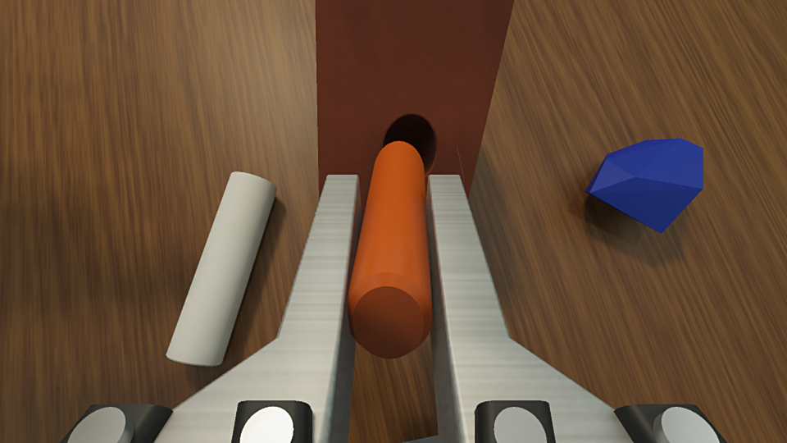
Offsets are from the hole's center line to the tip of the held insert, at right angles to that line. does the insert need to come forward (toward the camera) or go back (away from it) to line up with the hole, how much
forward, 2.3 mm

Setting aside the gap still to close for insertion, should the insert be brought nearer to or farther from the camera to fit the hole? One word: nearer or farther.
nearer

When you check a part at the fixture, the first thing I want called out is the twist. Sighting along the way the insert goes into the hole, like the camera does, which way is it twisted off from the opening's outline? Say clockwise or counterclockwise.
counterclockwise

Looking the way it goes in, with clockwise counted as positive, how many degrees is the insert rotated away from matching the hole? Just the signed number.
-5.3

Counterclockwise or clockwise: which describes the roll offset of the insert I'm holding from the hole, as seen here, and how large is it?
Counterclockwise, 5.3°.

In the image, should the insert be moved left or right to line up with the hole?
Right

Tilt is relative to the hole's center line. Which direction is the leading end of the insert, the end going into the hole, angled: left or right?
right

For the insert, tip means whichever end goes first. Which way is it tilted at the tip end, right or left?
right
